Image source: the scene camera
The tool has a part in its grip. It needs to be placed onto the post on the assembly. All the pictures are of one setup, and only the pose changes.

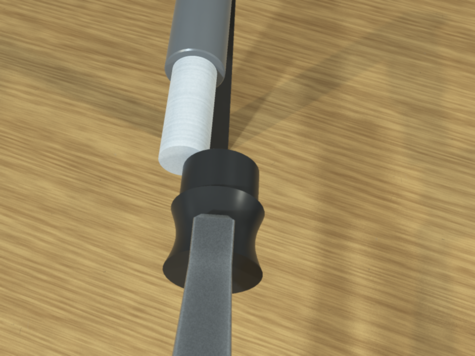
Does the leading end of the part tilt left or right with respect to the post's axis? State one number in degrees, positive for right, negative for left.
0
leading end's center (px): (221, 171)

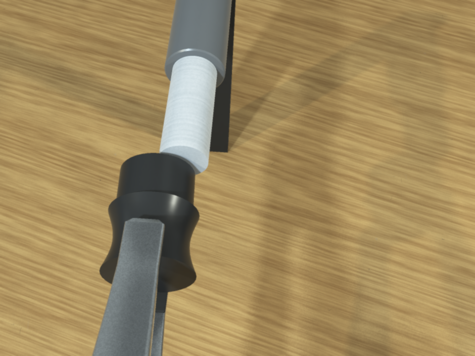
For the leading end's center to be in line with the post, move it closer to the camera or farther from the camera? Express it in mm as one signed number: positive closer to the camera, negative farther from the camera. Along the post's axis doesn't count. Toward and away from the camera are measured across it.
+8.4
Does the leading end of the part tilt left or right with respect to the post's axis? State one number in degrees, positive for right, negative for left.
-3
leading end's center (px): (158, 173)

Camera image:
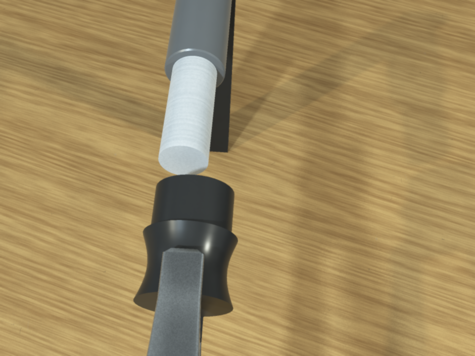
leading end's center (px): (195, 191)

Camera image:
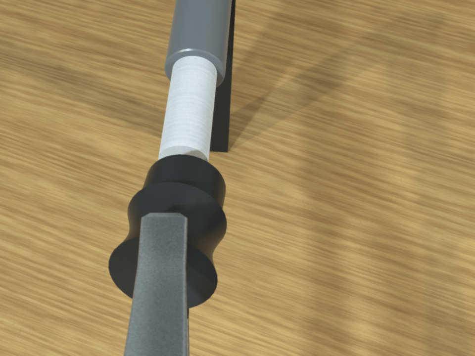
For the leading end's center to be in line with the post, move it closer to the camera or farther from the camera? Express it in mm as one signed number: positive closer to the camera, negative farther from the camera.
-5.8
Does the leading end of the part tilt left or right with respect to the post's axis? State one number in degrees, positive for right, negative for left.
+5
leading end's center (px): (186, 185)

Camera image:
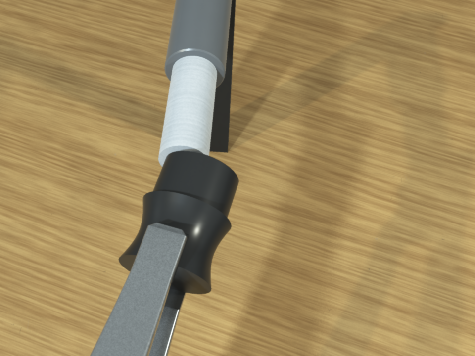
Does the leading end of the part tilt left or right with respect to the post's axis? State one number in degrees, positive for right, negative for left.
+12
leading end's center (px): (202, 170)
